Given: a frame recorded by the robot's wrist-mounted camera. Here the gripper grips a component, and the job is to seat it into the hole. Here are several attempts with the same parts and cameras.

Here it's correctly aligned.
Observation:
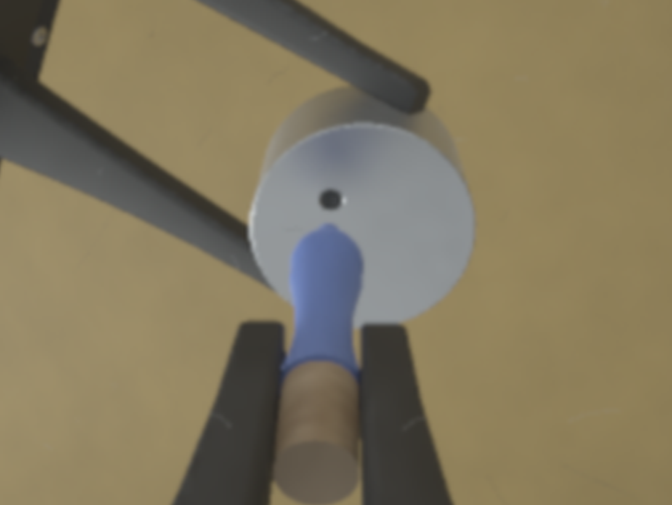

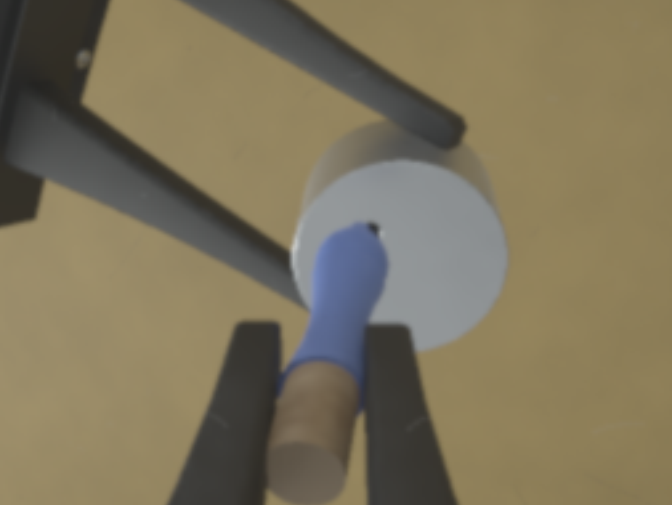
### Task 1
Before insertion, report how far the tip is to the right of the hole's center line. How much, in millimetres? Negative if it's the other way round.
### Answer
-1.8

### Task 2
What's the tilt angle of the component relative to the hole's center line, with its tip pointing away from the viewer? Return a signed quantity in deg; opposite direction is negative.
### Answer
-0.6
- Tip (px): (359, 232)
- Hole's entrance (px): (370, 233)
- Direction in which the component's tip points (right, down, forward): [0.07, -0.26, 0.96]

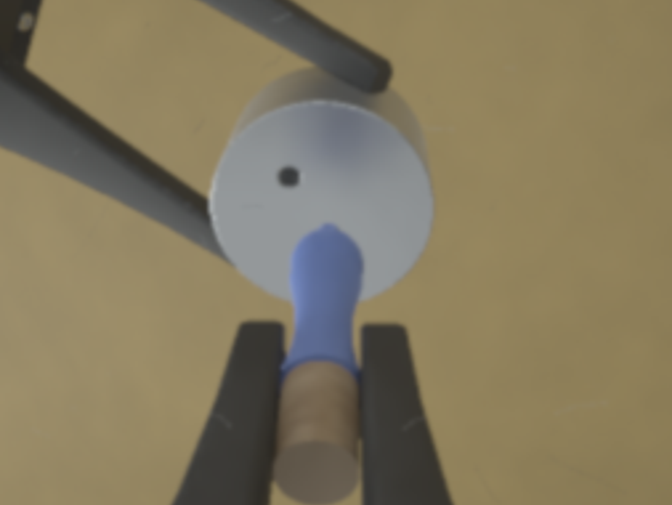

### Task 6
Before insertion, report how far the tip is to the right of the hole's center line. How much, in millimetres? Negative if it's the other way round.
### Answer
8.0
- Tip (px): (329, 233)
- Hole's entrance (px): (289, 177)
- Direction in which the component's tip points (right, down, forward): [-0.04, -0.25, 0.97]

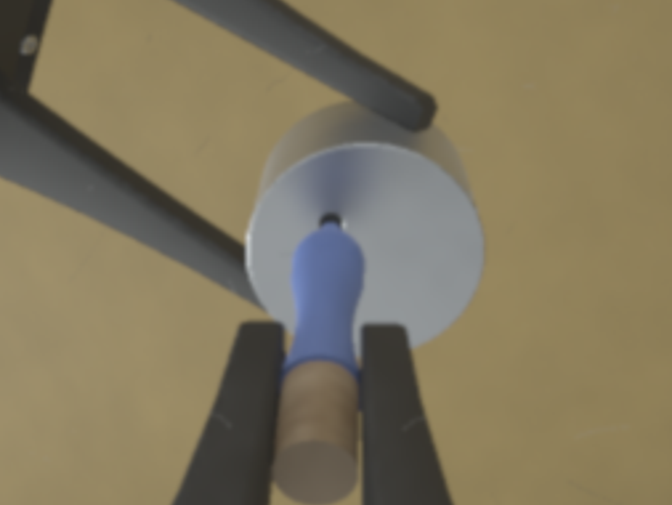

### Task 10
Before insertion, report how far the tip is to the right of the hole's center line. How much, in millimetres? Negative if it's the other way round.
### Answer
0.0

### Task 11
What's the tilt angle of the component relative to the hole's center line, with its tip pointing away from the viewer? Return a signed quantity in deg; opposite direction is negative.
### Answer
0.0
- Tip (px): (330, 233)
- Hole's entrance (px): (331, 224)
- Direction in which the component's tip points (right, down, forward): [-0.03, -0.25, 0.97]

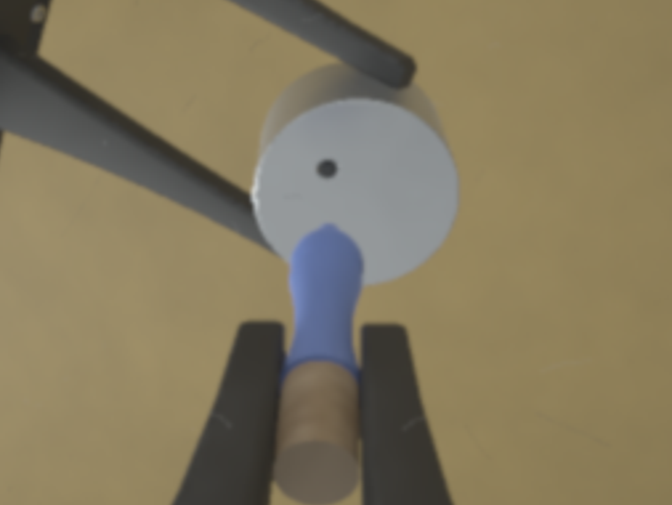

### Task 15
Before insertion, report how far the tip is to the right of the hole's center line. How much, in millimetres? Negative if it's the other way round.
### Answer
-0.1

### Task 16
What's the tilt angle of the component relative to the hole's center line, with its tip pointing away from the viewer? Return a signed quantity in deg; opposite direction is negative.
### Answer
2.7
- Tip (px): (329, 233)
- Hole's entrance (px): (327, 169)
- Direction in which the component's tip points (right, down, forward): [-0.04, -0.25, 0.97]

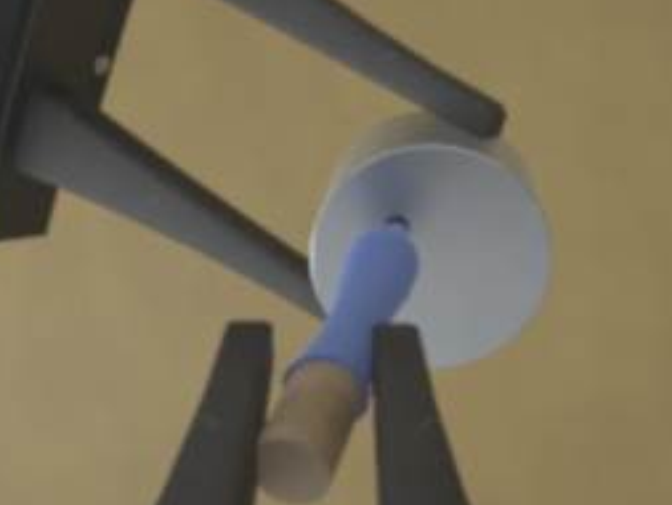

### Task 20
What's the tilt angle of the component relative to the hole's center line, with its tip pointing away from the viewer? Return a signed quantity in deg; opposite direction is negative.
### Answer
-5.7
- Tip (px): (396, 233)
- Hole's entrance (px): (397, 227)
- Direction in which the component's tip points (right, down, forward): [0.19, -0.25, 0.95]

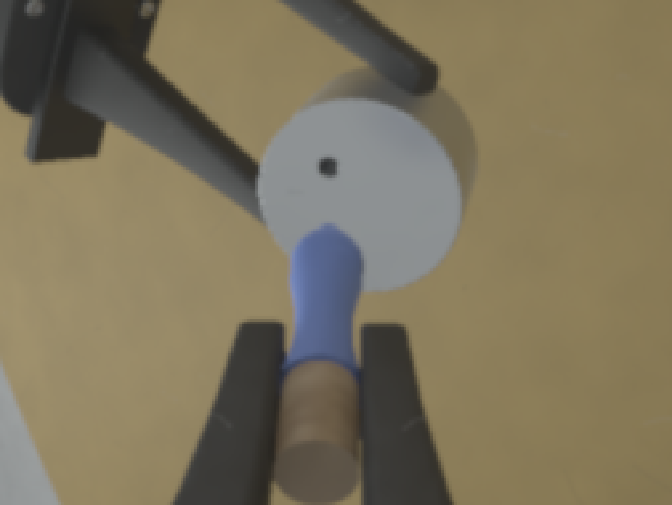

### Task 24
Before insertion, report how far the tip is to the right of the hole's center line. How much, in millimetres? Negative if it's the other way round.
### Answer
7.7
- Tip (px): (329, 233)
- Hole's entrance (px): (328, 168)
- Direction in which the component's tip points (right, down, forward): [-0.04, -0.25, 0.97]

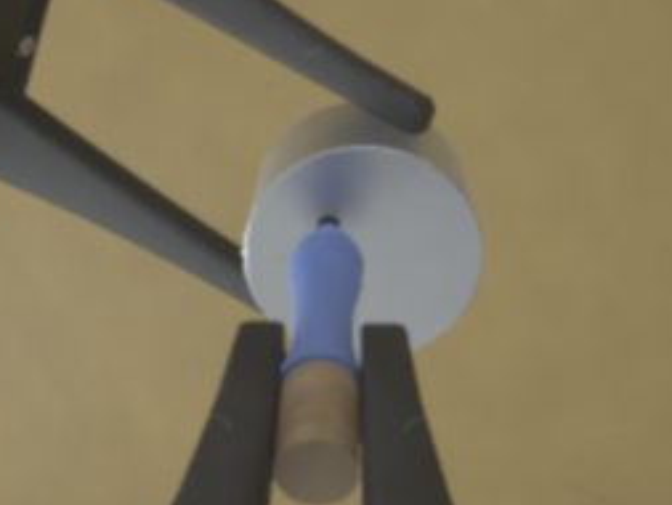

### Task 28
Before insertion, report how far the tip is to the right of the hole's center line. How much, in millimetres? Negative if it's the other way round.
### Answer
0.0

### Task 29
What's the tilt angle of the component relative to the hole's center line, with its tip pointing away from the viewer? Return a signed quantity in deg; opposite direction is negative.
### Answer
0.1
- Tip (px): (328, 233)
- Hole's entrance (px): (329, 227)
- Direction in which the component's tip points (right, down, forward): [-0.04, -0.25, 0.97]
